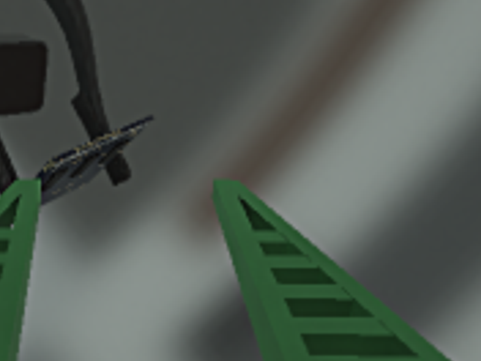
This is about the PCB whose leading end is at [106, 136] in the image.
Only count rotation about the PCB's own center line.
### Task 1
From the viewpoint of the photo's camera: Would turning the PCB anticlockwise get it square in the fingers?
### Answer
No
